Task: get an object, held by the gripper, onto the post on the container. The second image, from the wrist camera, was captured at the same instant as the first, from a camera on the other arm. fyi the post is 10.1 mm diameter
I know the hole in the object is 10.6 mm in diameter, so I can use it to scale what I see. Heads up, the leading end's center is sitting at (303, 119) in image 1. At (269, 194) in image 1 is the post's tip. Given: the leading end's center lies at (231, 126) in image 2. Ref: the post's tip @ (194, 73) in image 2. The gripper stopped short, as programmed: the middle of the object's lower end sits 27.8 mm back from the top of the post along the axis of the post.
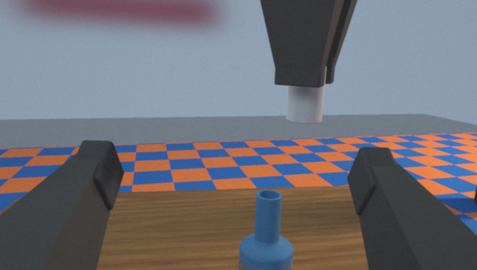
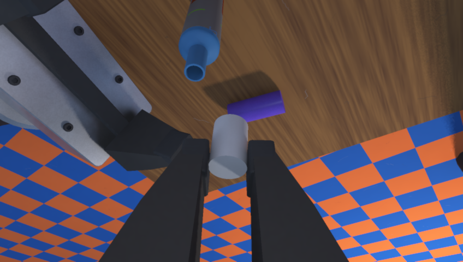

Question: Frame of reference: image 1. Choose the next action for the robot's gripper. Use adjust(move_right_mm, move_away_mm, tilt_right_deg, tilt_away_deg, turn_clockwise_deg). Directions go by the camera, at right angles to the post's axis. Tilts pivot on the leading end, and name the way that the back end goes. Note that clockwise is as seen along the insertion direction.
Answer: adjust(-11.8, -15.6, 0, 3, 0)
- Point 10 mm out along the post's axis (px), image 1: (270, 170)
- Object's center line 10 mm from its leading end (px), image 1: (305, 95)
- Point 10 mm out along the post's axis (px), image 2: (192, 85)
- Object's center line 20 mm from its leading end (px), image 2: (227, 163)
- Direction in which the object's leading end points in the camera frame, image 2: [0.06, -0.72, 0.69]
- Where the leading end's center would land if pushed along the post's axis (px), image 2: (231, 86)
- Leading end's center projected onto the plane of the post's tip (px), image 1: (298, 183)
